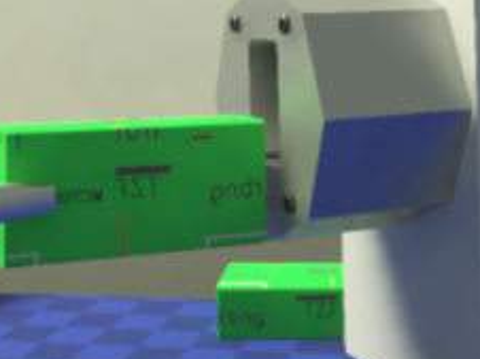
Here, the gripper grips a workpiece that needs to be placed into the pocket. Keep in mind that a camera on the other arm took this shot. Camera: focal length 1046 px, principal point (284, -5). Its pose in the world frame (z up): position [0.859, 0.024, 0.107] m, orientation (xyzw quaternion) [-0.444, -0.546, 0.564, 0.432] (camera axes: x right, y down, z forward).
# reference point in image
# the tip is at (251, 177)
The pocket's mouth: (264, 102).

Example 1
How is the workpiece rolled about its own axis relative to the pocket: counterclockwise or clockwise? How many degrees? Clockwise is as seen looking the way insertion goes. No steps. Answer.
0 degrees
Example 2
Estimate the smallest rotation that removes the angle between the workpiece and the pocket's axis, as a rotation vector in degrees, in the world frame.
[2, 1, -1]
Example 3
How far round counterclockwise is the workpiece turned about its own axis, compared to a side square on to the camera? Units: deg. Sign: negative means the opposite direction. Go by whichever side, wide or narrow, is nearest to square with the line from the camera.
-9
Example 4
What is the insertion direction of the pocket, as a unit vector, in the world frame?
[-0.62, 0.79, 0.00]
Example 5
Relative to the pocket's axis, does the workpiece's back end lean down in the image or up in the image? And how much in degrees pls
Up, 2 degrees
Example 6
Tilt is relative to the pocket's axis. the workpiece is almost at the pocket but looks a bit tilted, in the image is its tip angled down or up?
its tip is angled down.
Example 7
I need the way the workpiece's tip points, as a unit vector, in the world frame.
[-0.63, 0.78, -0.03]
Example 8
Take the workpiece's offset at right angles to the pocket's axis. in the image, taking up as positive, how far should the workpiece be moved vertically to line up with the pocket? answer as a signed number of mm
+19 mm
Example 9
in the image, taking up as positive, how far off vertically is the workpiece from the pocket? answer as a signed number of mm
-19 mm
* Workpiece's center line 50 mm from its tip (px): (60, 190)
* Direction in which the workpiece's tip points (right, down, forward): [0.90, 0.01, 0.43]
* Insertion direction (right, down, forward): [0.91, -0.02, 0.42]
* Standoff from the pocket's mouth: 4 mm
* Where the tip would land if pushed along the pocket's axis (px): (265, 176)
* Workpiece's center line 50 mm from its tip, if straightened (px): (59, 197)
